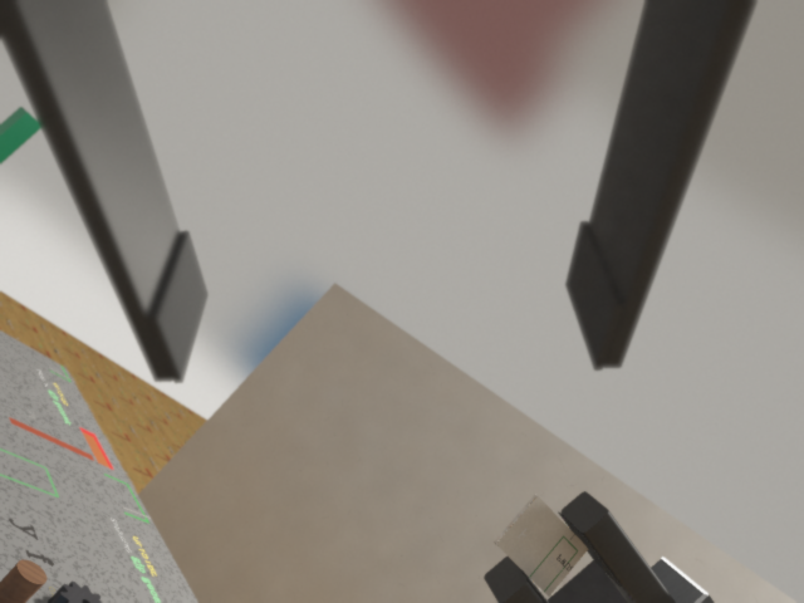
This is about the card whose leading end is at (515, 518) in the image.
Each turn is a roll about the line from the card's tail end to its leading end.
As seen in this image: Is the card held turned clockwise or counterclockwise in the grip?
counterclockwise

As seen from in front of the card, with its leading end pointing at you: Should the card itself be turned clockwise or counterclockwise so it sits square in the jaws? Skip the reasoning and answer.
clockwise

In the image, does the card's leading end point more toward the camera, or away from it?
toward
